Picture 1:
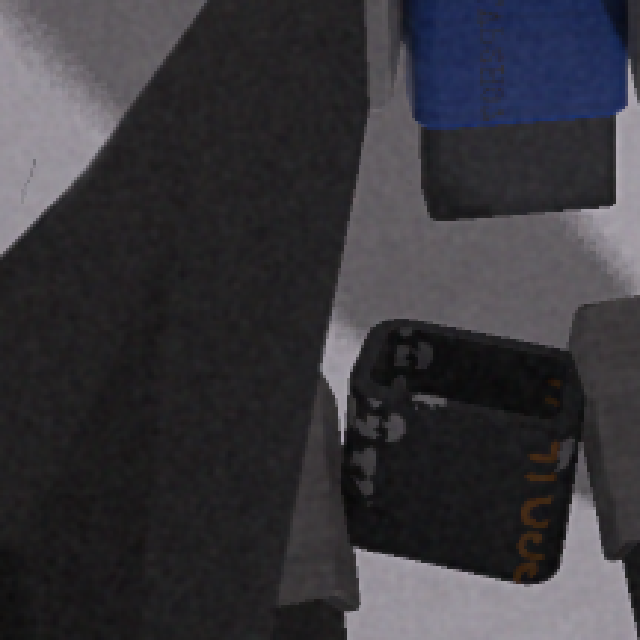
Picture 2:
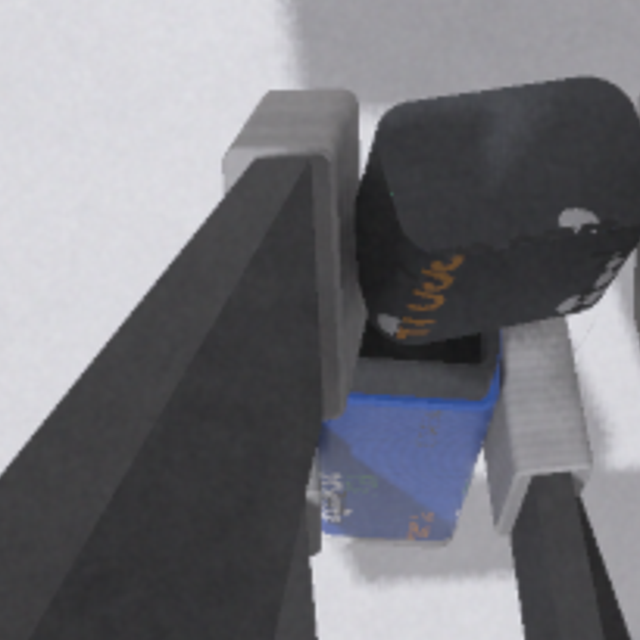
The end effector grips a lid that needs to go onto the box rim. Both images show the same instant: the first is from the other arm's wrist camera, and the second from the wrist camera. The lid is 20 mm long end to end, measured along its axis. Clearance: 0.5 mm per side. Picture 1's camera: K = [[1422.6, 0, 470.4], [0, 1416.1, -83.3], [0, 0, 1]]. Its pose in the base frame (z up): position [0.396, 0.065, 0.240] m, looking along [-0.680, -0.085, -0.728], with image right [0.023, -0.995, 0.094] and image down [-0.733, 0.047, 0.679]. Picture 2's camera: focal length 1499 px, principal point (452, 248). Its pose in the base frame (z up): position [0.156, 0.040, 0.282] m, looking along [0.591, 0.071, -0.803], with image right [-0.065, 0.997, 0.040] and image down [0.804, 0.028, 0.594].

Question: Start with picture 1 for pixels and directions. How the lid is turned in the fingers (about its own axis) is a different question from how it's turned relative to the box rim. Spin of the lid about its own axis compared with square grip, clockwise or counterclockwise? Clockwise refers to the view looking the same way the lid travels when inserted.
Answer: Counterclockwise
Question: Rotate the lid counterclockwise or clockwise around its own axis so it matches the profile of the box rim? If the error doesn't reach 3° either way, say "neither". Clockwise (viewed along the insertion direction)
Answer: Clockwise
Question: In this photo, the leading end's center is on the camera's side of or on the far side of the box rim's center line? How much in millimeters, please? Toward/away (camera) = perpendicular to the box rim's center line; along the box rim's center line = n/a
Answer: Camera's side, 1.6 mm
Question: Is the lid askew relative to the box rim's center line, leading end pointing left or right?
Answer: Right
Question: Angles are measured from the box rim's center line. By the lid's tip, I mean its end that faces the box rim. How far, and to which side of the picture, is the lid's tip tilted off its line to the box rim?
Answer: 7.2° to the right
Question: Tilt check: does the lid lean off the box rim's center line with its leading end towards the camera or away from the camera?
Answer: Towards
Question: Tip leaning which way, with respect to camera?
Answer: Toward the camera.
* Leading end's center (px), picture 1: (471, 371)
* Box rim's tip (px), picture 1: (516, 193)
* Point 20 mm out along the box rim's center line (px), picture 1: (520, 354)
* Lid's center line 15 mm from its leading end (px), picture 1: (458, 482)
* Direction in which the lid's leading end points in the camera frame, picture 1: [0.10, -0.96, -0.28]
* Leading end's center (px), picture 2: (477, 258)
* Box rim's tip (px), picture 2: (412, 321)
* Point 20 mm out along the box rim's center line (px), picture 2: (421, 251)
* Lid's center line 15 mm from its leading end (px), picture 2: (510, 188)
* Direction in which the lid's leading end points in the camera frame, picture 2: [-0.20, 0.46, 0.87]
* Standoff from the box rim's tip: 21.0 mm
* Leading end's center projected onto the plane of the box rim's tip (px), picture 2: (460, 331)
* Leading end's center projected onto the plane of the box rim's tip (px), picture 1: (466, 200)
